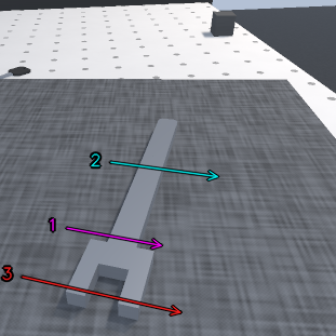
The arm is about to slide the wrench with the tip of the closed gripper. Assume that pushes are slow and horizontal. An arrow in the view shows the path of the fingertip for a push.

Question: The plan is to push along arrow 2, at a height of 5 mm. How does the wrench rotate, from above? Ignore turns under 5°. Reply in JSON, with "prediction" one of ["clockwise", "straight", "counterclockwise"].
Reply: {"prediction": "clockwise"}
